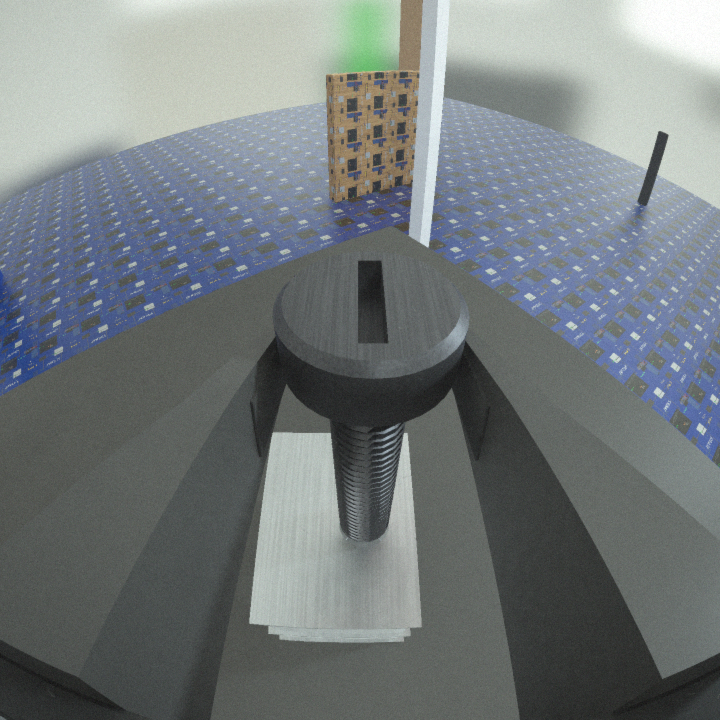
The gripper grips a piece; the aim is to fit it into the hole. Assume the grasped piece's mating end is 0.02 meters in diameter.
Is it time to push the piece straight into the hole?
Yes. It's lined up and straight, so guide it straight in.
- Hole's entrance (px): (364, 523)
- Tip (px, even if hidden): (364, 520)
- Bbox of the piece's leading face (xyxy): [341, 500, 386, 541]
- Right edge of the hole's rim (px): (389, 524)
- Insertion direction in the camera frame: [0.00, 0.70, 0.72]
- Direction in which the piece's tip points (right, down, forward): [0.00, 0.70, 0.72]
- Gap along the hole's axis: 3.5 mm
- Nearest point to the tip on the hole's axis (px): (364, 520)
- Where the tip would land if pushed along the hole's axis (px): (364, 523)
